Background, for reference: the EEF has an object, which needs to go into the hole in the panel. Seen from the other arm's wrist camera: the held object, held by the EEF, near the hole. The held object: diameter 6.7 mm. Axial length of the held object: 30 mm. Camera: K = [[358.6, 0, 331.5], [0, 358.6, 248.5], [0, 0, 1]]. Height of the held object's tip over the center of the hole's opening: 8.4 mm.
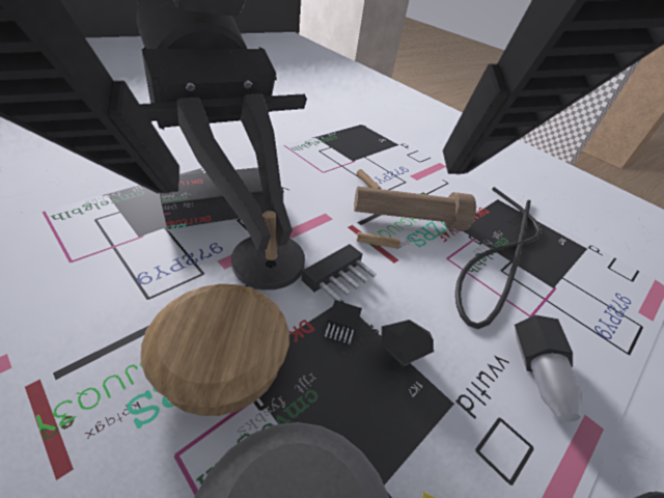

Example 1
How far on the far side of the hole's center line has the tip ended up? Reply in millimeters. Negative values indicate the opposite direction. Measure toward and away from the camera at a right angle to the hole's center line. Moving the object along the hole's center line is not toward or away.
-1.9
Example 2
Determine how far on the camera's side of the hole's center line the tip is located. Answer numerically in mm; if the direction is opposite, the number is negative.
1.9
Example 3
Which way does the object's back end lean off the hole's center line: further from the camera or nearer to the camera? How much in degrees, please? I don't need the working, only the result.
further, 1°
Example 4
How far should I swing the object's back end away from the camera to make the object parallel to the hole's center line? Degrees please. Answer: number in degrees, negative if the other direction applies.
-1
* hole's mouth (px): (270, 263)
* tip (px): (271, 256)
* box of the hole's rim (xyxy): [265, 259, 276, 268]
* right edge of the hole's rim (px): (276, 263)
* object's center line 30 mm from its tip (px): (269, 214)
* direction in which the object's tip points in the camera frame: [-0.08, 0.74, 0.66]
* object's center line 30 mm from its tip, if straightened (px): (272, 215)
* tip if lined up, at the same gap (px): (271, 253)
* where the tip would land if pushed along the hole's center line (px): (271, 266)
